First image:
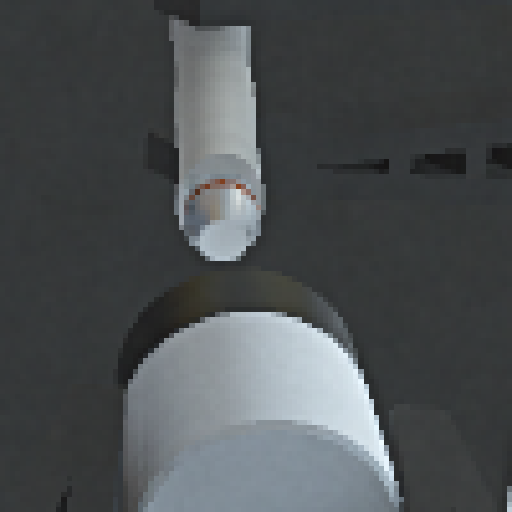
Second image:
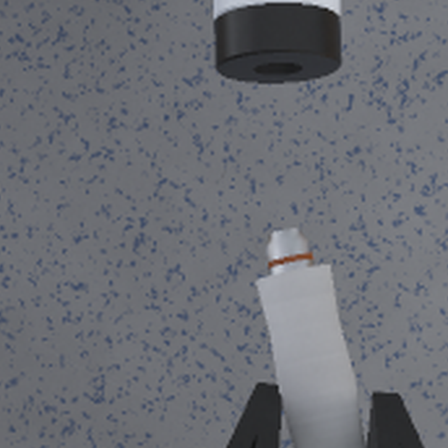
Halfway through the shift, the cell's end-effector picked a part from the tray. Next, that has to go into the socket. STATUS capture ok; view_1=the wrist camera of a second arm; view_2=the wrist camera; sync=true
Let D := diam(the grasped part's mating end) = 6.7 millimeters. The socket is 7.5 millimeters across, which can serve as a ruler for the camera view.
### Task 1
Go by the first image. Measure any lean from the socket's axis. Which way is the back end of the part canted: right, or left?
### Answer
It's canted right.

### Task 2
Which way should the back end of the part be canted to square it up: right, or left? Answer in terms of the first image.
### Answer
It should be canted left.

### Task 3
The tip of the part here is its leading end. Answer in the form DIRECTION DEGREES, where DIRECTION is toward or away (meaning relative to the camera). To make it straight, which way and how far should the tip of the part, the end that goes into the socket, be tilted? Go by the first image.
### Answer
toward 9

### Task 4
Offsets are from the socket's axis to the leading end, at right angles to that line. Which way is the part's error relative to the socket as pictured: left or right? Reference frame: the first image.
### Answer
Right

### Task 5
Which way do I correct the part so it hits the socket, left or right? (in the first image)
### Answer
left

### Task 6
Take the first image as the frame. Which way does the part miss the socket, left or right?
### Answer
right
